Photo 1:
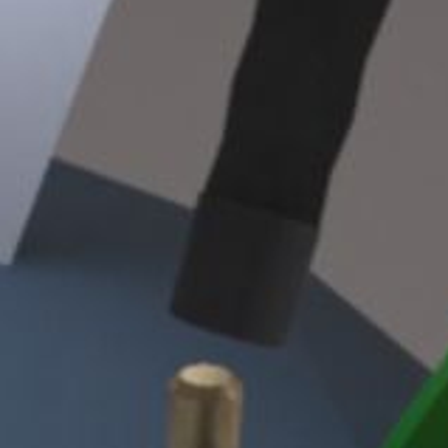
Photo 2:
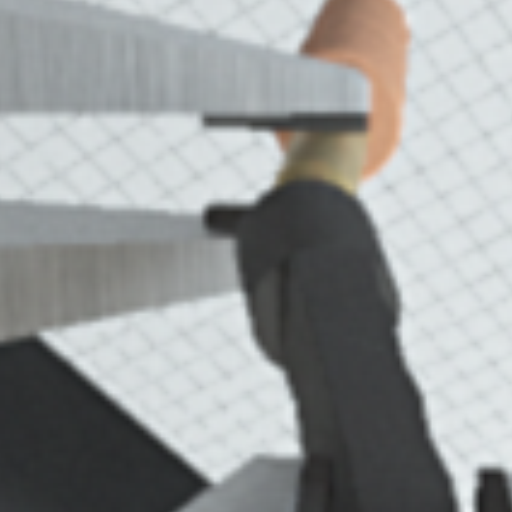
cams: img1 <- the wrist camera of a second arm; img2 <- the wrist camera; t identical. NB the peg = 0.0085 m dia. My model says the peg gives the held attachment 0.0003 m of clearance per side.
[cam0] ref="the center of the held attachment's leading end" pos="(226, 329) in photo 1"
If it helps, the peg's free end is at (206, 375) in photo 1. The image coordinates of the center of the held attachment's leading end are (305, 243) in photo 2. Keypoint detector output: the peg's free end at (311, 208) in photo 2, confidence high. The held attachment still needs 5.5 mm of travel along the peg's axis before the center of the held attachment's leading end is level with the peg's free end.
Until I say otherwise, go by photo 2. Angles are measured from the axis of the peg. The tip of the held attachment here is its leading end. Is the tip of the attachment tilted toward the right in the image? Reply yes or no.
no
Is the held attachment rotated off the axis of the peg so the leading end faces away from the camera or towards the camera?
towards
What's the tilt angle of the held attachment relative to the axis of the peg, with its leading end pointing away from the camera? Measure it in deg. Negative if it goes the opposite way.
-9
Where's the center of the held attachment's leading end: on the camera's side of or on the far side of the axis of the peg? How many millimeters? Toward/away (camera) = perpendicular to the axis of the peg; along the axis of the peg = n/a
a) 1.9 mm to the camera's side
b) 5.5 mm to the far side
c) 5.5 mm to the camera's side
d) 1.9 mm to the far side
d
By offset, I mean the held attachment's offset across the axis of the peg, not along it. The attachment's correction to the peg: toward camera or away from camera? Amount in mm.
Toward camera, 1.9 mm.
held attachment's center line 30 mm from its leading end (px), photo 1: (312, 31)
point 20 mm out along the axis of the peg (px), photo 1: (216, 189)
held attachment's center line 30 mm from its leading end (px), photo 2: (360, 432)
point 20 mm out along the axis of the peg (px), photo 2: (293, 268)
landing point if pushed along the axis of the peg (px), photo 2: (309, 228)
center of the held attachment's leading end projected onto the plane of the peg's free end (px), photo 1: (223, 376)
